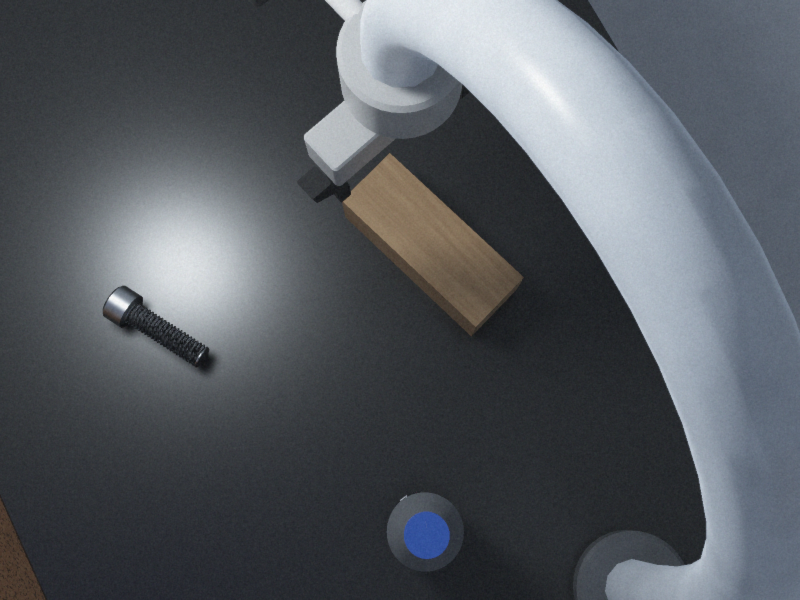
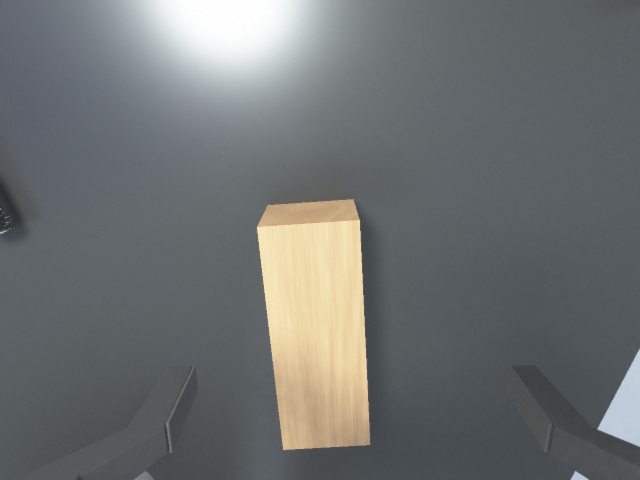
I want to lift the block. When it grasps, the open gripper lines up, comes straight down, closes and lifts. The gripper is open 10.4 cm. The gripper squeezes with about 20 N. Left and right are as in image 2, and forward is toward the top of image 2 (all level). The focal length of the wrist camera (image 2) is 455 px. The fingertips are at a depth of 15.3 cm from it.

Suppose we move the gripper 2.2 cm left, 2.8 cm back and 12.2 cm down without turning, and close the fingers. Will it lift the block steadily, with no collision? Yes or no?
Yes

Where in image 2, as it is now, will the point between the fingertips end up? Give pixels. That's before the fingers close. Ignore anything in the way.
(301, 299)
